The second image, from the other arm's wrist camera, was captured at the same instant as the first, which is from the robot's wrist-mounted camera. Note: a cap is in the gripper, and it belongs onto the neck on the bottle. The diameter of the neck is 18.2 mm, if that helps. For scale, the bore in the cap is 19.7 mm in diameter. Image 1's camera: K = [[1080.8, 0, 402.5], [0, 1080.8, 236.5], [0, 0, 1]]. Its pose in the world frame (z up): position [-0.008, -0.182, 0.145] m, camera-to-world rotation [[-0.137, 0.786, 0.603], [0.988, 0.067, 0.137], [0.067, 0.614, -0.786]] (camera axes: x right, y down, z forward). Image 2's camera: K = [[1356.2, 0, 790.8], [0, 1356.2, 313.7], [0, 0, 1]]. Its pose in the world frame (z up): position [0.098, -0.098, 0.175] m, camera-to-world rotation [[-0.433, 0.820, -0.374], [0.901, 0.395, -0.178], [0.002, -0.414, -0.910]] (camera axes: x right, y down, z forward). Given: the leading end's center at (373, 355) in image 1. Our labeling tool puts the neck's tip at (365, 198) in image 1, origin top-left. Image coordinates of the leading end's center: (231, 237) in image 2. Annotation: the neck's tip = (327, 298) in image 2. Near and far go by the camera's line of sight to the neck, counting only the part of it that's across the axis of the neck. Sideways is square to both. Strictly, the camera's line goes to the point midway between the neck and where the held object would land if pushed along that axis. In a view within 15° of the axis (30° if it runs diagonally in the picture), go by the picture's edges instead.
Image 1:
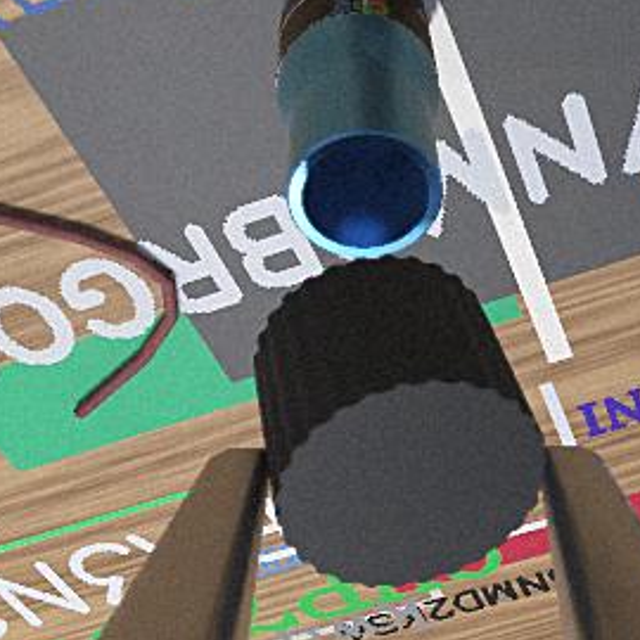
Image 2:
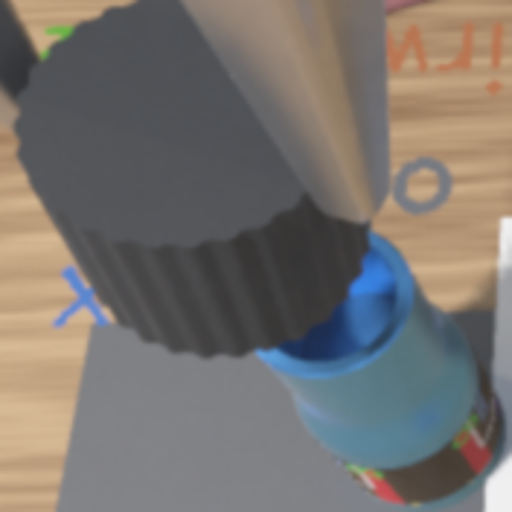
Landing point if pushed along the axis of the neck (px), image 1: (365, 227)
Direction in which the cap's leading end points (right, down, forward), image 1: [-0.21, -0.52, 0.83]
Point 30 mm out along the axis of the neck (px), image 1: (378, 386)
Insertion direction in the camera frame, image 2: [0.00, 0.41, 0.91]
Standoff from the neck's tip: 21 mm
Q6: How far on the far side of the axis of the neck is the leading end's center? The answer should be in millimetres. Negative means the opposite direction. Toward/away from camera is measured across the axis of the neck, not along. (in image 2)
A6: -2
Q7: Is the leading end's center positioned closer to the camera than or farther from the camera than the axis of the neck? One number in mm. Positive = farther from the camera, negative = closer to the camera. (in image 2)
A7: -2
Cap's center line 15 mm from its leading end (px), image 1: (404, 456)
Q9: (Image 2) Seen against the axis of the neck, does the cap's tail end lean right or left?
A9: Right
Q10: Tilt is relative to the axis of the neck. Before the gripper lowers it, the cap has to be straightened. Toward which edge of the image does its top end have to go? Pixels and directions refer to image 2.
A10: Left
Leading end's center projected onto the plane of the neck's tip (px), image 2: (307, 332)
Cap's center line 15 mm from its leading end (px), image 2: (196, 144)
